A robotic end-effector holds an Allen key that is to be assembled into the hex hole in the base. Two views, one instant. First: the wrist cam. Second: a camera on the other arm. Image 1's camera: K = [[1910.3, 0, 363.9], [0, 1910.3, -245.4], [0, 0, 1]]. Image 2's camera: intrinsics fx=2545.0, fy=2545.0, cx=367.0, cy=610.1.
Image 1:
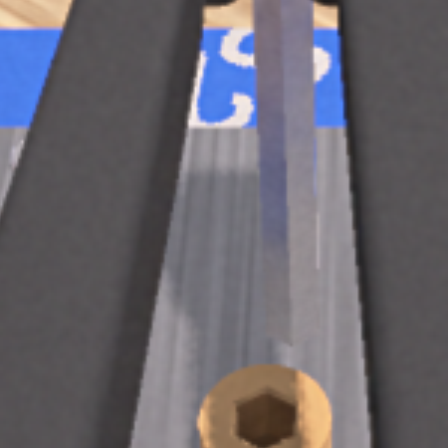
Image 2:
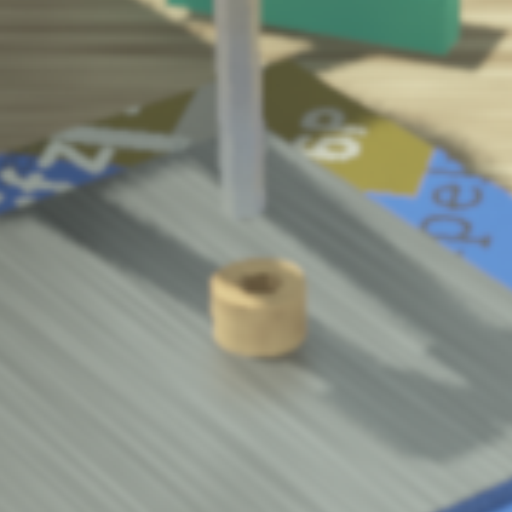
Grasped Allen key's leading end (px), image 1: (293, 324)
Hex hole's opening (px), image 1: (265, 418)
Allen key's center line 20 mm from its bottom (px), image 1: (287, 144)
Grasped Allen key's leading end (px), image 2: (243, 211)
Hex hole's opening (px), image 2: (259, 281)
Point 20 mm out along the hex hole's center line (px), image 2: (254, 124)
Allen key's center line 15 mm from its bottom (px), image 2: (239, 88)
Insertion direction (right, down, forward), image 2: [0.00, 0.78, 0.62]
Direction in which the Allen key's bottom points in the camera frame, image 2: [0.00, 0.78, 0.62]
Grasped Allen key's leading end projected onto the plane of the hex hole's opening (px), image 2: (246, 292)
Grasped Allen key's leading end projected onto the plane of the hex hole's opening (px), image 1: (295, 408)

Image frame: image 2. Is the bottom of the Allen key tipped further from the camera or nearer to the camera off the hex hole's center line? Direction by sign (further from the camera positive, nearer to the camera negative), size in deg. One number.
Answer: 0

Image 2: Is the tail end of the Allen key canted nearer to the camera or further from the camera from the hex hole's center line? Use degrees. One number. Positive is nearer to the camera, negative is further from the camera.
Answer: 0

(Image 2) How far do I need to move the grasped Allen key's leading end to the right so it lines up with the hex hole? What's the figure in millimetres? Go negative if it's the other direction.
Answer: 1.5

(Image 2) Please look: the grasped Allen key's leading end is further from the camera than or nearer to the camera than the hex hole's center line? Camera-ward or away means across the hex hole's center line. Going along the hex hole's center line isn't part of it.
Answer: Nearer

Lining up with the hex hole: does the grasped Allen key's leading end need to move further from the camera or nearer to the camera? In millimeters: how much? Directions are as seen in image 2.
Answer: 2.2 mm further
